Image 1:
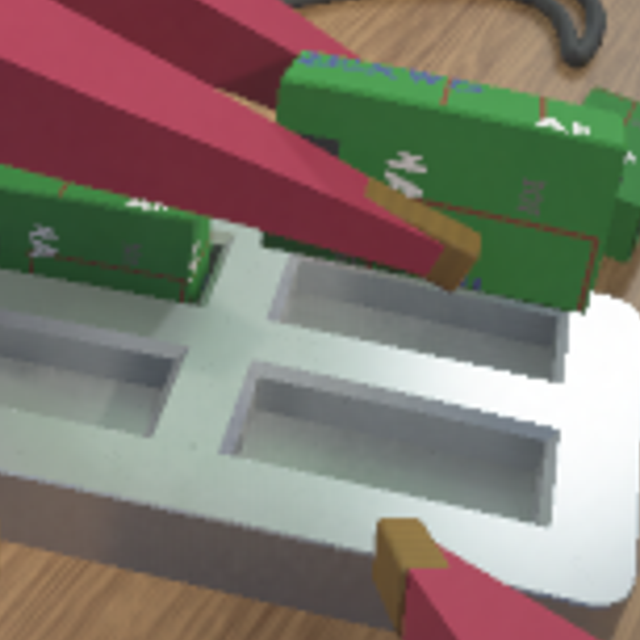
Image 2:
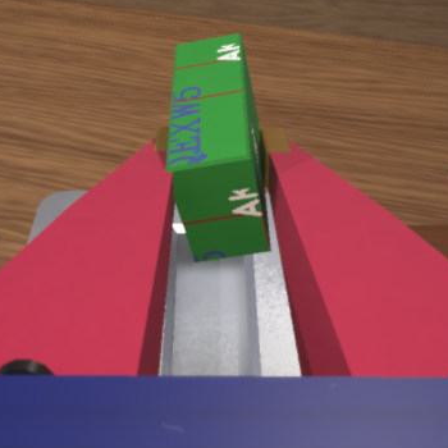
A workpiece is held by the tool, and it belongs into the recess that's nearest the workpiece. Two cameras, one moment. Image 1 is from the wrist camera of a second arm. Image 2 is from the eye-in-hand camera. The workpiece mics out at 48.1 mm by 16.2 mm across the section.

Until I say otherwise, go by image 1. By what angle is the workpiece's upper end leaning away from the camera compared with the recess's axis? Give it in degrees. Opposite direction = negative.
13
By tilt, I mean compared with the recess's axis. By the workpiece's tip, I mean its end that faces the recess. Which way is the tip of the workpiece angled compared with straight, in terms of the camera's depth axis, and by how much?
Toward the camera, 13°
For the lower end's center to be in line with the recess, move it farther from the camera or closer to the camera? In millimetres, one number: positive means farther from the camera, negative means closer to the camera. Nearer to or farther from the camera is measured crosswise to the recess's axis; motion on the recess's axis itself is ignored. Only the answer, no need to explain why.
3.9
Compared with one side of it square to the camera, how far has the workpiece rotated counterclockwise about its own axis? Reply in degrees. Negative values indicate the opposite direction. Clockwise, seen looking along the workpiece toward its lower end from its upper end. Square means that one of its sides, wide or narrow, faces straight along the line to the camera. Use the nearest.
-1
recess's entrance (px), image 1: (395, 439)
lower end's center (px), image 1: (428, 260)
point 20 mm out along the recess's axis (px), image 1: (413, 351)
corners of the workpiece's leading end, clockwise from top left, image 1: (283, 212), (581, 274), (582, 315), (264, 248)
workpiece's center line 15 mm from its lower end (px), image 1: (445, 166)
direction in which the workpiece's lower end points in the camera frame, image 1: [-0.08, 0.79, 0.61]
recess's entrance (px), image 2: (211, 295)
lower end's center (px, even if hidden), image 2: (230, 183)
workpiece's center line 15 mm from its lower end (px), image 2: (217, 133)
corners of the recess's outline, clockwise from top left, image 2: (177, 228), (245, 229), (253, 380), (168, 380)
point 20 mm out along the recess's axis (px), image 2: (212, 244)
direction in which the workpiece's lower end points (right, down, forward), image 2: [0.20, 0.77, 0.61]
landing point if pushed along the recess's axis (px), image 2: (225, 297)
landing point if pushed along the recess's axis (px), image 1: (389, 454)
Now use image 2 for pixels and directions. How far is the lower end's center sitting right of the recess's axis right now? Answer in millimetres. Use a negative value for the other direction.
3.9
